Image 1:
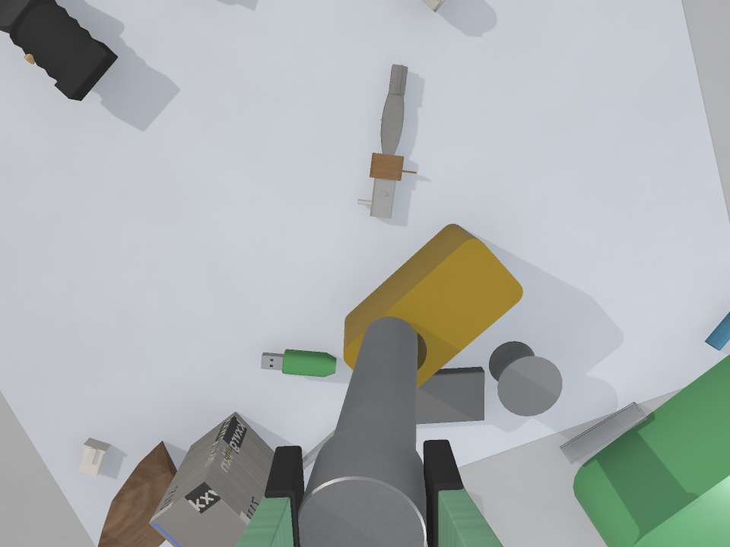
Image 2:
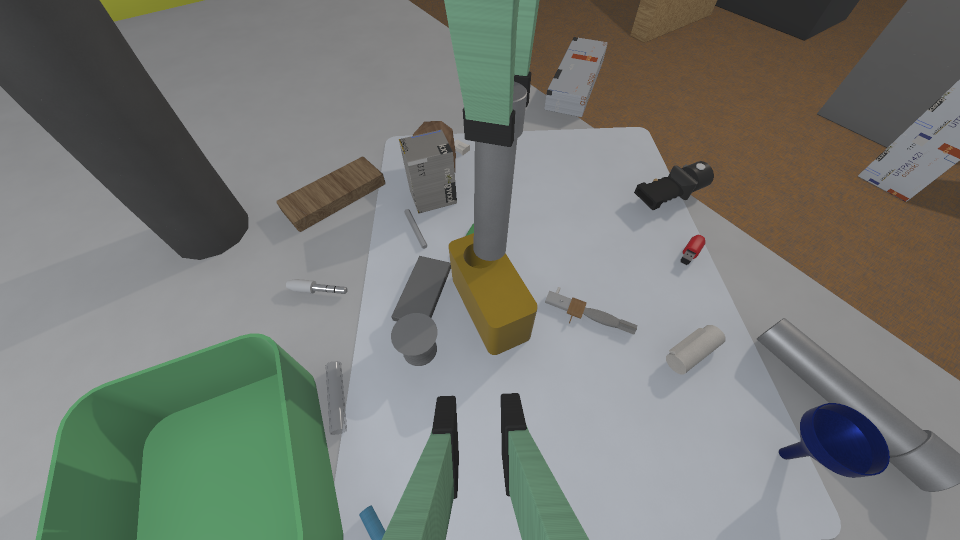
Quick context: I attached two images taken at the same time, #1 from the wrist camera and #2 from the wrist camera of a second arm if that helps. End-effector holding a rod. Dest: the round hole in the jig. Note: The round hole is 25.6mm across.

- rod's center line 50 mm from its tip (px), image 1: (382, 393)
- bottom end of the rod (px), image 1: (390, 342)
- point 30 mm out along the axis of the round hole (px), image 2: (479, 229)
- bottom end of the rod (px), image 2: (489, 249)
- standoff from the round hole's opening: 4.2 mm
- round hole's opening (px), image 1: (399, 352)
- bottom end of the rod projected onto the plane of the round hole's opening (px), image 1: (389, 339)

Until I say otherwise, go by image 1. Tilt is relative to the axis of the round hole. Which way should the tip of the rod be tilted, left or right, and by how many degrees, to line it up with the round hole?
Left, 7 degrees

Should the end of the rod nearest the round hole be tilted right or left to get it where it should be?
left
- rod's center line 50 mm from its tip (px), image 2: (492, 196)
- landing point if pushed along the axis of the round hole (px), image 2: (489, 252)
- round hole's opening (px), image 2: (479, 255)
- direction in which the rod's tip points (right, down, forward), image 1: [0.11, -0.24, 0.96]

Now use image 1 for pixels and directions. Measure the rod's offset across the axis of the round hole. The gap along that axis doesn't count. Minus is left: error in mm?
-3.4 mm

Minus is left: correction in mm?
3.4 mm
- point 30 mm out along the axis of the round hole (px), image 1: (406, 379)

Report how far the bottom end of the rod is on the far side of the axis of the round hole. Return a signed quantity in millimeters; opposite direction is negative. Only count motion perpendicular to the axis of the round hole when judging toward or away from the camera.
-7.4

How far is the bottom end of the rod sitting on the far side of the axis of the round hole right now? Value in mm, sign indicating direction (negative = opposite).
-7.4

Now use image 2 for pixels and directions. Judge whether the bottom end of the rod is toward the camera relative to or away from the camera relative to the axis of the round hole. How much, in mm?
away, 2.6 mm
